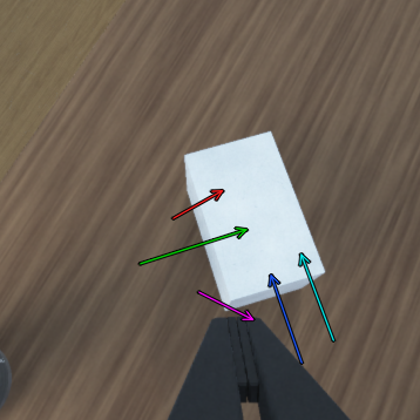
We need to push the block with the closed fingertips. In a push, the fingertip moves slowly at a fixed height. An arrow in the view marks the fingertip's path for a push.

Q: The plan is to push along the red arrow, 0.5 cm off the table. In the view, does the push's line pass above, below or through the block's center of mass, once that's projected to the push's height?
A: Above it

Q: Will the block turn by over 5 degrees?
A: Yes
